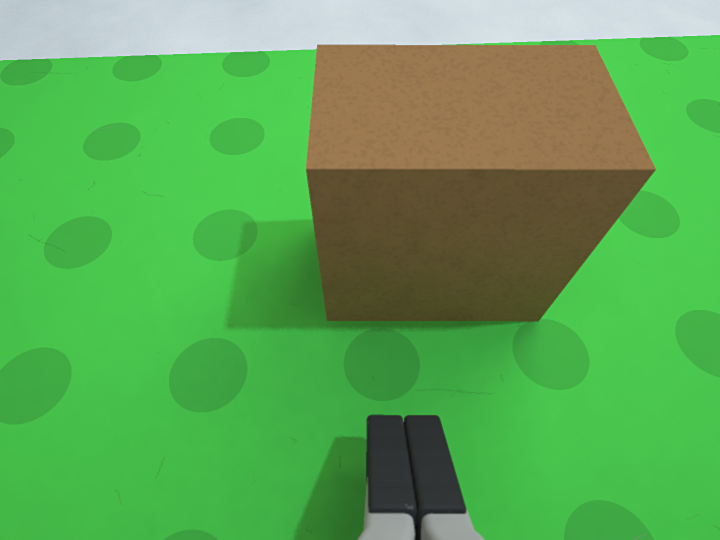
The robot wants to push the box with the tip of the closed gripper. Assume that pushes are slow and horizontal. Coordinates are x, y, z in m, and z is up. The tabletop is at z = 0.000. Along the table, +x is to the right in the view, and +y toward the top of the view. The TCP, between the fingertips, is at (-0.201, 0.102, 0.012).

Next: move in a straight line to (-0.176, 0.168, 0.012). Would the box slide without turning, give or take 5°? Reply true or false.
false
